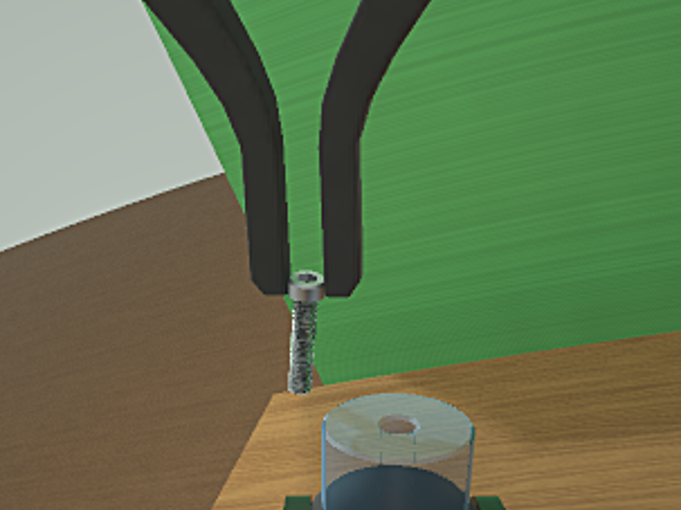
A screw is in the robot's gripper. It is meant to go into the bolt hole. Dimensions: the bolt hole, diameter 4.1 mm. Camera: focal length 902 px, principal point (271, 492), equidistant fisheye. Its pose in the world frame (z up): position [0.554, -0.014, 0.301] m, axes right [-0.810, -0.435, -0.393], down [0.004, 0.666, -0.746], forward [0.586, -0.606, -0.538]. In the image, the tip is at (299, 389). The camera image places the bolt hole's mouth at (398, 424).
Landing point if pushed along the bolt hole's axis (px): (299, 391)
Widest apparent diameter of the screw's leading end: 23 px
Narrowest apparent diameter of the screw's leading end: 13 px
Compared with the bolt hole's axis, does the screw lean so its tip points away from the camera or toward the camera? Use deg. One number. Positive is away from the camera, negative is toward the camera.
8
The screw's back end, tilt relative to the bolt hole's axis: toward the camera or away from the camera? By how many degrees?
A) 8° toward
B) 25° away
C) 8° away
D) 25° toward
A
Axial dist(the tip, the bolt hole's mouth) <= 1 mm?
Yes
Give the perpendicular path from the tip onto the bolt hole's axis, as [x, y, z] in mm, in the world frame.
[-14.2, 3.4, -3.4]
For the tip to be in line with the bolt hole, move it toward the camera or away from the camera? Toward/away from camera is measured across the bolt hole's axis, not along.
Toward
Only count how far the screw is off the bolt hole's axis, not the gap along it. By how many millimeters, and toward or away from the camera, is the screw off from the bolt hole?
9 mm away from the camera.
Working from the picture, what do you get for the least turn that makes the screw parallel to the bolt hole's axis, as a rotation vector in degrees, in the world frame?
[5, 7, 3]
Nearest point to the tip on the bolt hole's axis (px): (398, 421)
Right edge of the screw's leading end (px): (311, 389)
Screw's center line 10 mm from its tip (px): (304, 320)
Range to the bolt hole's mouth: 10.7 cm
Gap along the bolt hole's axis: 0 mm
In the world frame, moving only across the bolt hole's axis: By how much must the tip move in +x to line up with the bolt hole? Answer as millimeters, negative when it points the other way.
-14
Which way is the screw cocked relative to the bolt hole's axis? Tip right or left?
Left
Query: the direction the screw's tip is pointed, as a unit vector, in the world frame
[0.41, 0.14, -0.90]
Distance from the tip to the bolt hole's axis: 15 mm
